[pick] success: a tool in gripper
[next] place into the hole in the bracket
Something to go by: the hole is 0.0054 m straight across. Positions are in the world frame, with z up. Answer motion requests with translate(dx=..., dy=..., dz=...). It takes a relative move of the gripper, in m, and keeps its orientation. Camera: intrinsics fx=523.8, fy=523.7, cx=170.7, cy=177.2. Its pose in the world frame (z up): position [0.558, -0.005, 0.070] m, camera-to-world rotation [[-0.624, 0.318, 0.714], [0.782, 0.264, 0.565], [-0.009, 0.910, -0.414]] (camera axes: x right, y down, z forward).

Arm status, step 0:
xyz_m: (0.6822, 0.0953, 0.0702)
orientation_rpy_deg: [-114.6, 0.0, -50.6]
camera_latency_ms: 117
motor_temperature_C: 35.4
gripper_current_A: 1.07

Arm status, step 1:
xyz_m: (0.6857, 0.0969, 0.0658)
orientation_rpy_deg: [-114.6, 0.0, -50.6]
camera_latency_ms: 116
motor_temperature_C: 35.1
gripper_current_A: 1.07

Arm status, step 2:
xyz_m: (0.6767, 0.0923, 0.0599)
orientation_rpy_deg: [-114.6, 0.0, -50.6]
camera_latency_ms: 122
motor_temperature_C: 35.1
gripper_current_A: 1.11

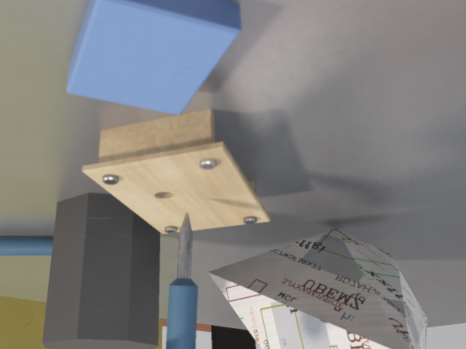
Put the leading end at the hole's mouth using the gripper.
translate(dx=0.0040, dy=-0.0050, dz=-0.0050)
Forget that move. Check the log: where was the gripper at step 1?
(0.6857, 0.0969, 0.0658)
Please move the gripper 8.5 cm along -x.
translate(dx=-0.0850, dy=0.0000, dz=0.0000)
